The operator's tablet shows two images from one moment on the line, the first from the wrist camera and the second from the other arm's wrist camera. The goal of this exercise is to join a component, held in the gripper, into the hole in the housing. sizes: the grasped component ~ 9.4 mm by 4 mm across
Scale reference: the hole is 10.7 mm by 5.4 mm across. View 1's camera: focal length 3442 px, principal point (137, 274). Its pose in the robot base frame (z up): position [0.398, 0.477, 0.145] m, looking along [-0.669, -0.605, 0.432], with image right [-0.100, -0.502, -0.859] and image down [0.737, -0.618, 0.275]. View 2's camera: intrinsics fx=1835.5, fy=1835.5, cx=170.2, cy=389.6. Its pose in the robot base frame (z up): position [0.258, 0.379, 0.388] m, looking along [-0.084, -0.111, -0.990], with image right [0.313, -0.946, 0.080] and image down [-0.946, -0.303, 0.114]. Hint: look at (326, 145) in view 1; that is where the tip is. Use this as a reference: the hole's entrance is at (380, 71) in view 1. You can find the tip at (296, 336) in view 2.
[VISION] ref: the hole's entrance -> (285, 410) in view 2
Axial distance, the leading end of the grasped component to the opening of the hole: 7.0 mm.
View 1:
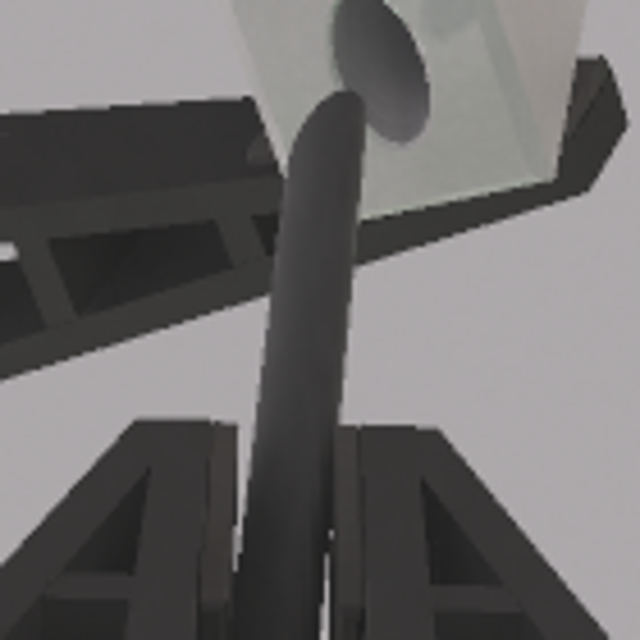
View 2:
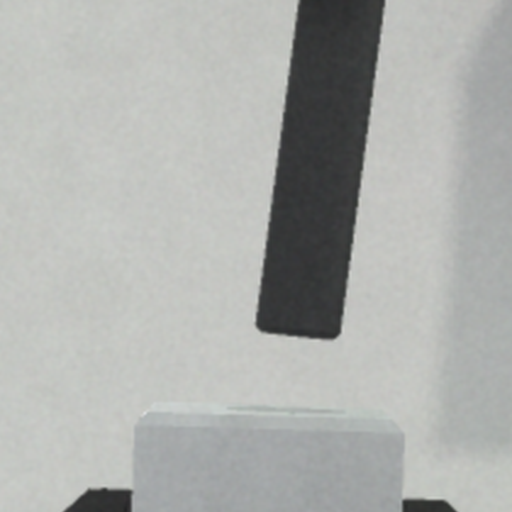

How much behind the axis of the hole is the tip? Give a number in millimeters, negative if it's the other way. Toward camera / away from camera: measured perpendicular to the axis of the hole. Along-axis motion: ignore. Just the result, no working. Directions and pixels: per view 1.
2.1

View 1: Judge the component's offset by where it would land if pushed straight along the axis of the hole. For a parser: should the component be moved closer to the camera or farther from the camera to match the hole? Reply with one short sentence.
It should be moved closer to the camera.

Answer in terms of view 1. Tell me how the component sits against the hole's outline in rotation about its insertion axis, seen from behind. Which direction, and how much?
Clockwise, 38 degrees

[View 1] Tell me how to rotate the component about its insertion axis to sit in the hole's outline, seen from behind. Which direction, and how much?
Counterclockwise, 38 degrees

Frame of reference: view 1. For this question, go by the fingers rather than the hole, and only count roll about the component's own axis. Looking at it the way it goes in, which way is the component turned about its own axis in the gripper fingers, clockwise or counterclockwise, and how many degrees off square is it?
18° clockwise

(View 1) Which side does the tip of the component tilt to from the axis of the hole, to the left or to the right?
Left

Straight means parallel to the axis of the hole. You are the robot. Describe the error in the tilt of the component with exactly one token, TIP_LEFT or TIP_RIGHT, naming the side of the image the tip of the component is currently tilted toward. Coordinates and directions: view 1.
TIP_LEFT

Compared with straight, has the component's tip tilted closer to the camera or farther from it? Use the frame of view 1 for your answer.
Closer to the camera.

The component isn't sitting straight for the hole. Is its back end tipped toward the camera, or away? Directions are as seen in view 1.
Away
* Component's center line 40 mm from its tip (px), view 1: (279, 583)
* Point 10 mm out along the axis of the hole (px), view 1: (357, 150)
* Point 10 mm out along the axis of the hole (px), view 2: (288, 302)
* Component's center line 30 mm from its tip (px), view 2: (340, 10)
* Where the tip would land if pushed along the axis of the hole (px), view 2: (293, 412)
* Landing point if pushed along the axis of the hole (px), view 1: (342, 91)
